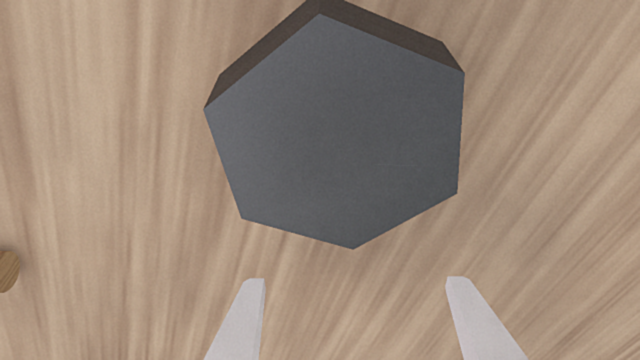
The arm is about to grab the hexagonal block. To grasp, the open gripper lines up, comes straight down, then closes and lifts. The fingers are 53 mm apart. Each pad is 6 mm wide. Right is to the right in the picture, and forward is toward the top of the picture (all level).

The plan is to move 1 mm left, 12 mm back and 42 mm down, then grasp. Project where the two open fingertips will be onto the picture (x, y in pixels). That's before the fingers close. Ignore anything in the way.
(274, 218) and (410, 216)

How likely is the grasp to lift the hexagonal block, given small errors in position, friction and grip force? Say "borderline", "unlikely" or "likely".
unlikely
